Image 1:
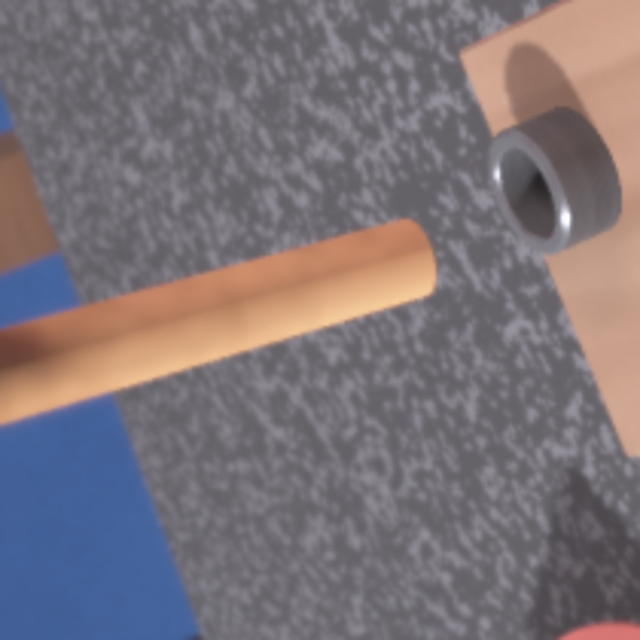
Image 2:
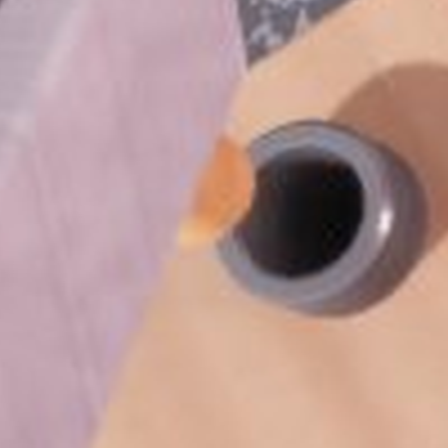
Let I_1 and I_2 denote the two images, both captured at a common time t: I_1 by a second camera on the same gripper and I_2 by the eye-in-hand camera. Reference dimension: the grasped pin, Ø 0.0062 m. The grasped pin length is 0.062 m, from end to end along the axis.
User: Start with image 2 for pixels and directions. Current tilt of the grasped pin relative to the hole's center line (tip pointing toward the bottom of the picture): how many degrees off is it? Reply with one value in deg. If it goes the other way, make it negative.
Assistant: 4

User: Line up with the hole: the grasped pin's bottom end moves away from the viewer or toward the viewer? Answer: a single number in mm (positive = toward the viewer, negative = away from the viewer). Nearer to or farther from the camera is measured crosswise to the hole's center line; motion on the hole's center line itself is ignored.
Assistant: 0

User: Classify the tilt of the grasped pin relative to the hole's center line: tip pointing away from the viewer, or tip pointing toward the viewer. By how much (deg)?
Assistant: away, 7 degrees
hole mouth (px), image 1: x=525, y=194
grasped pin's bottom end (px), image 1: x=413, y=257
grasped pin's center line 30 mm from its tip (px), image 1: x=38, y=365
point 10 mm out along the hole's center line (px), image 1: x=420, y=239
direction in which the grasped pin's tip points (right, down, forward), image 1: [0.76, -0.27, 0.59]
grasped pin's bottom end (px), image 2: x=197, y=187
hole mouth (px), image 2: x=299, y=210
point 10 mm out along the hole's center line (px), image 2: x=221, y=177
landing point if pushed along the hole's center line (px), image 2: x=286, y=224
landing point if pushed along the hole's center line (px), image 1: x=531, y=205
